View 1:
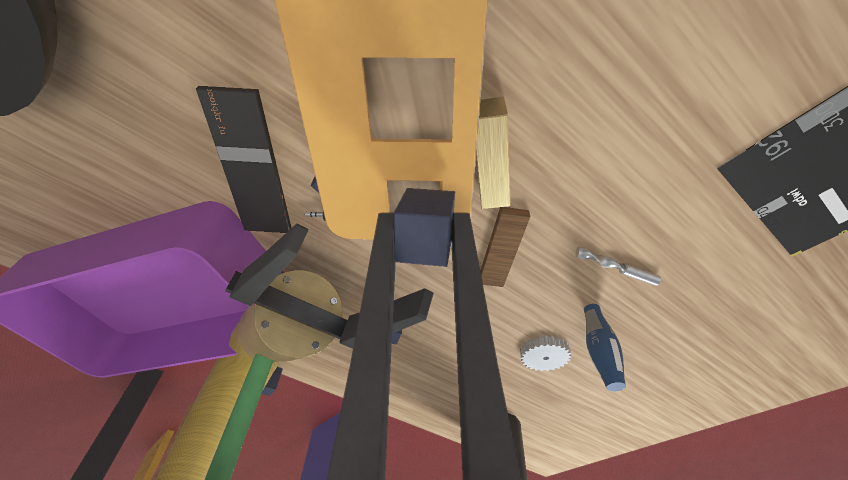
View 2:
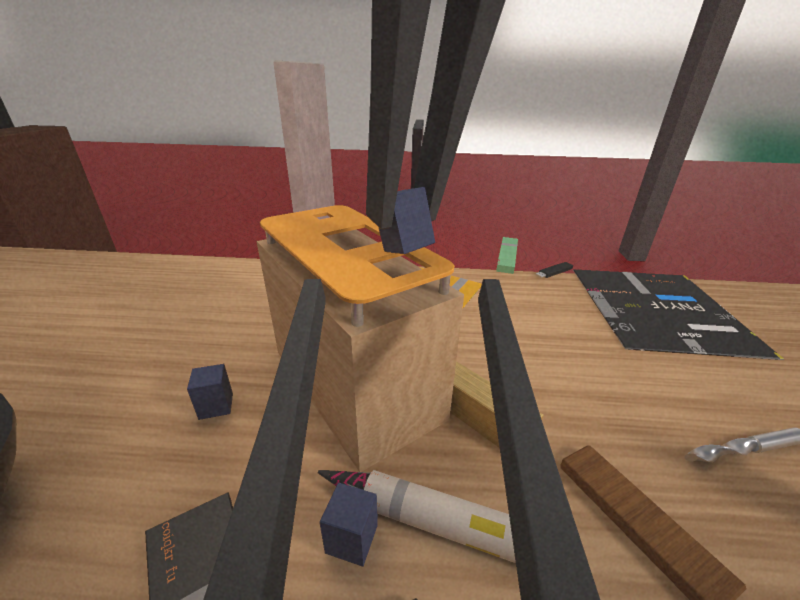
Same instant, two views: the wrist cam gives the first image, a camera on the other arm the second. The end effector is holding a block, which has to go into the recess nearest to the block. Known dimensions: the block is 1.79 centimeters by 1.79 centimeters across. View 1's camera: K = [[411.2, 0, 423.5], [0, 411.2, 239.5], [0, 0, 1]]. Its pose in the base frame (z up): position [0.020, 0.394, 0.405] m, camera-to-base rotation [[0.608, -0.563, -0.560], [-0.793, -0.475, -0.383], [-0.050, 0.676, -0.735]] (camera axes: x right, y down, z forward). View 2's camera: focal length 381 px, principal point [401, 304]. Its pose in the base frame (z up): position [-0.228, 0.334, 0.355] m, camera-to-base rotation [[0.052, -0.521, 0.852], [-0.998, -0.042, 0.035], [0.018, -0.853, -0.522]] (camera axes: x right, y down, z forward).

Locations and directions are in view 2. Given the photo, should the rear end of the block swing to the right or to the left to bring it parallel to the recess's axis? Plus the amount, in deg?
14° right

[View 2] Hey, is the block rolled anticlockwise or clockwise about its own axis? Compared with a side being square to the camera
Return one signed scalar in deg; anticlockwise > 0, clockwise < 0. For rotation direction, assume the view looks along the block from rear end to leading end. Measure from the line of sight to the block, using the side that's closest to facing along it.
+32

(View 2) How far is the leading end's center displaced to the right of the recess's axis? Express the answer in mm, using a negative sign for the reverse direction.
+4.8

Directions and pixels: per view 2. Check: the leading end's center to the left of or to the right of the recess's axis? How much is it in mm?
4.8 mm right

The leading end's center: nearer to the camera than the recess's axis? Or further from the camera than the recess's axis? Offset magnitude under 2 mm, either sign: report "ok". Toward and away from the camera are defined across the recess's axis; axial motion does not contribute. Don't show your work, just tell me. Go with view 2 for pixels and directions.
further

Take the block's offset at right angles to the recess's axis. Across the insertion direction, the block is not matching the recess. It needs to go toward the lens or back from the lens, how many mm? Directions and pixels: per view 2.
Toward the lens, 4.6 mm.

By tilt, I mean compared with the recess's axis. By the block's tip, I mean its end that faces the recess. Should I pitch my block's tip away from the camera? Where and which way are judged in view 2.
Yes.

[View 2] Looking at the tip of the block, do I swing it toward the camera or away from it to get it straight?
Away
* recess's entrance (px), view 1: [413, 203]
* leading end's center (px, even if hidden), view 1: [430, 211]
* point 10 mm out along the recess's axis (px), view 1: [412, 220]
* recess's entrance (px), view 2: [398, 263]
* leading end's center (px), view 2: [409, 247]
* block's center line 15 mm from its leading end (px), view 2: [402, 216]
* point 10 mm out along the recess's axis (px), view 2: [399, 243]
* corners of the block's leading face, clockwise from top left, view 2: [385, 252], [413, 242], [434, 243], [404, 254]
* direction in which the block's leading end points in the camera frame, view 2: [0.22, 0.92, 0.33]
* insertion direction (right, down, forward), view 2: [-0.02, 0.85, 0.52]
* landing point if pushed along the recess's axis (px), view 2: [409, 259]
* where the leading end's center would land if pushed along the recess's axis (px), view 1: [430, 202]

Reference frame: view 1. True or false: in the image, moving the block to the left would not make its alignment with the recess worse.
True
